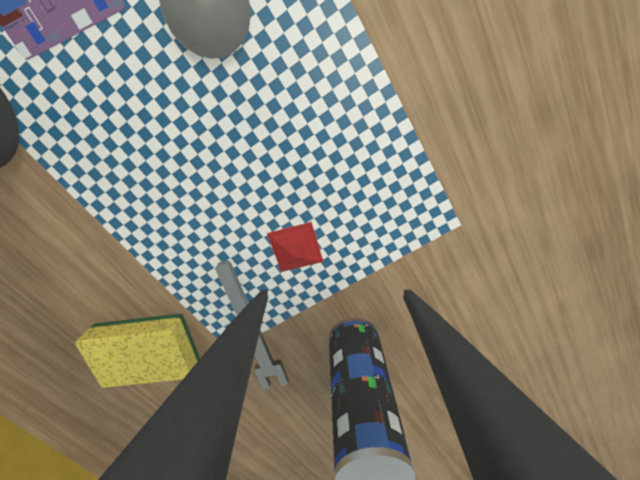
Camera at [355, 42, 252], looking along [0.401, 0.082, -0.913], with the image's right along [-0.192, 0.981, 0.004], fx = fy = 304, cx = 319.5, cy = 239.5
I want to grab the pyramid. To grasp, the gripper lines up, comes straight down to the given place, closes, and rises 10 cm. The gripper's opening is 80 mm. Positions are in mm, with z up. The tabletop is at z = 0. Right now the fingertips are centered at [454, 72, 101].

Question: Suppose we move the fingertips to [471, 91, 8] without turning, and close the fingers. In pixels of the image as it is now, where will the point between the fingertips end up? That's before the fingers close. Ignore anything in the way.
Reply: [346, 254]

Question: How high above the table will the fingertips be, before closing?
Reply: 8 mm

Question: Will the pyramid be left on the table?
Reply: Yes.

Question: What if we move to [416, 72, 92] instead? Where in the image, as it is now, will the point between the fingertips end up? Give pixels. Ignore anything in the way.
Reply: [349, 229]

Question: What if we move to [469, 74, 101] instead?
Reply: [334, 315]

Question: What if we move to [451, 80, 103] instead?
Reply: [350, 293]

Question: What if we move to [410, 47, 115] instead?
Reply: [306, 227]
